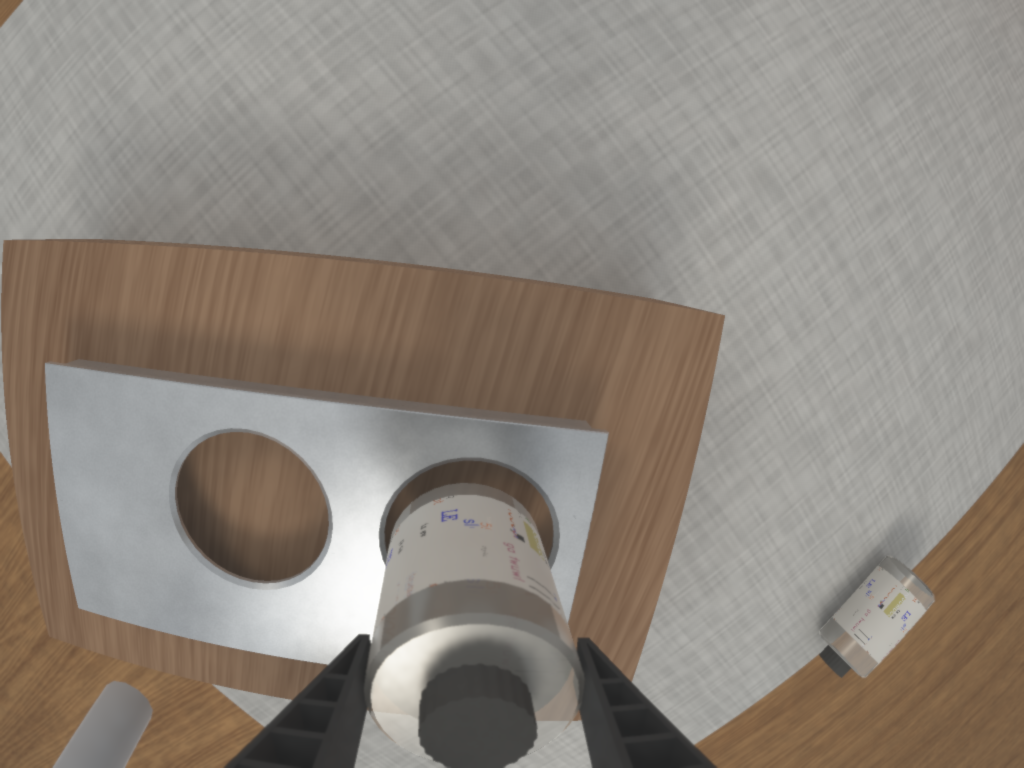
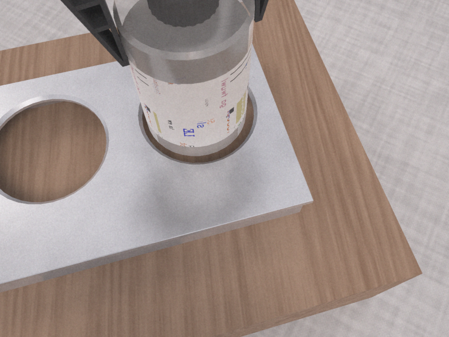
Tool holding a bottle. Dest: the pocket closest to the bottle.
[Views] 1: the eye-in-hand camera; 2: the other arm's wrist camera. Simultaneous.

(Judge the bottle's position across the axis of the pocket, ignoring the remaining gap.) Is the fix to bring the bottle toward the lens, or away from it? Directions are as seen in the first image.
Toward the lens, 2 mm.
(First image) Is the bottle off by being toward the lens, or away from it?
Away from the lens, 2 mm.
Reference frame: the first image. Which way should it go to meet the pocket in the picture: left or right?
Right
